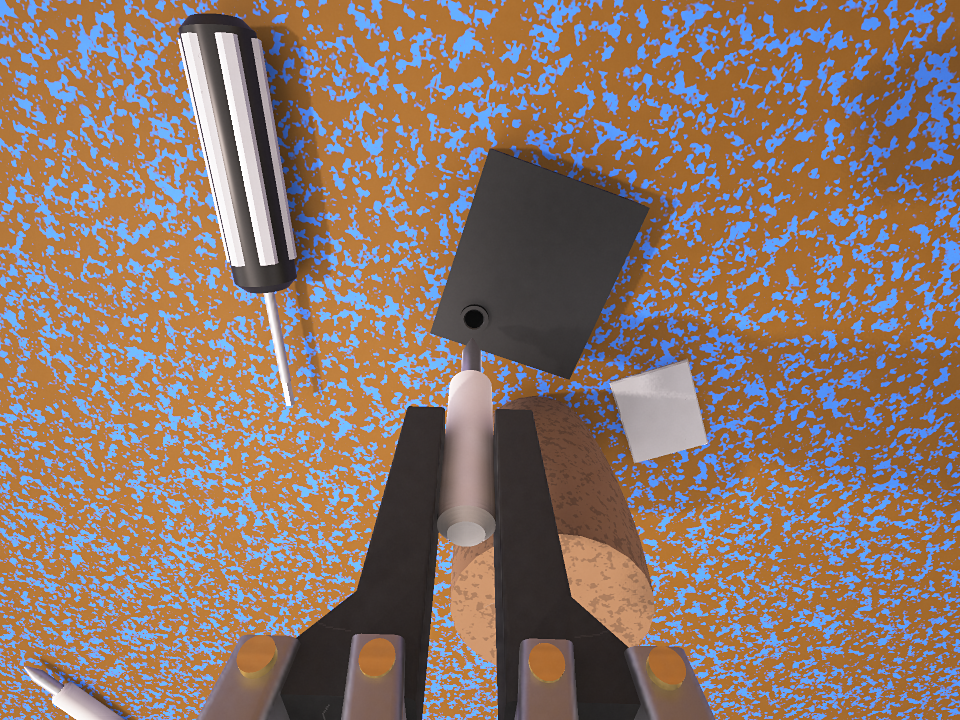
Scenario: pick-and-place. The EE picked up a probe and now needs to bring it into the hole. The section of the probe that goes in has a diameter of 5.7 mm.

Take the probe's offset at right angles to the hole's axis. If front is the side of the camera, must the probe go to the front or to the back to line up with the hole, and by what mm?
To the front, 2.9 mm.

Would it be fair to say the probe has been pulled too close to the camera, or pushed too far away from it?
pushed

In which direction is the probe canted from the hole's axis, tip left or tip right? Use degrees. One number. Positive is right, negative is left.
-4

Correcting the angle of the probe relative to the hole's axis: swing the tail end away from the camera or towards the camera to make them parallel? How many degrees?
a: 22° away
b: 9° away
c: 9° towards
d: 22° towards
c

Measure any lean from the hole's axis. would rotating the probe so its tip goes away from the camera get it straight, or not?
yes

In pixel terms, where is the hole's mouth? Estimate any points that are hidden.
[474, 319]

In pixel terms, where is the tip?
[472, 339]

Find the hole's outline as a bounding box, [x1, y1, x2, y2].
[464, 310, 483, 328]

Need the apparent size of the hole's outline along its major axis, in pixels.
19 px

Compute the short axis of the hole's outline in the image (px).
18 px

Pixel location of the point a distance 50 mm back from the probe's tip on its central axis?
[468, 451]

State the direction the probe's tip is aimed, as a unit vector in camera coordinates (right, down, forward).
[0.01, -0.54, 0.84]

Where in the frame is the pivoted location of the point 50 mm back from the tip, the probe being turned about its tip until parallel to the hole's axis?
[458, 422]
